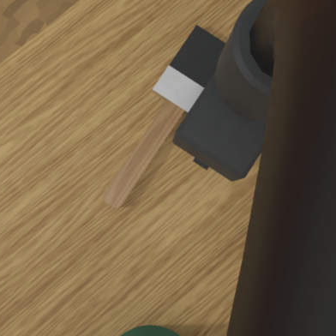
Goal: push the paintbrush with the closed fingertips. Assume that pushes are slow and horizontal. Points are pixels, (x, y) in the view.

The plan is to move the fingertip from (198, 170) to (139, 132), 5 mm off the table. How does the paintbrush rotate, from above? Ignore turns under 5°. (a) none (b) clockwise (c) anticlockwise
b

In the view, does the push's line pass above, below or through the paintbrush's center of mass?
Below it

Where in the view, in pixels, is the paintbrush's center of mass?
(176, 104)

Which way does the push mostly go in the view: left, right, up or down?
left
